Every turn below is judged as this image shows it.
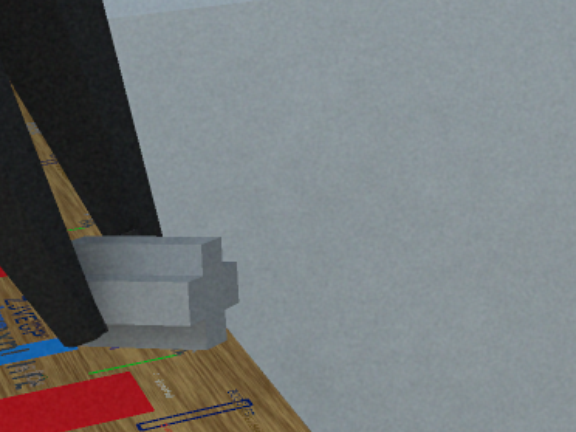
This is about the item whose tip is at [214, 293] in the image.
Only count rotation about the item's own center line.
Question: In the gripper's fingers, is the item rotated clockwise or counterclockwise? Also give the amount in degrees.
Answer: clockwise, 11.2°
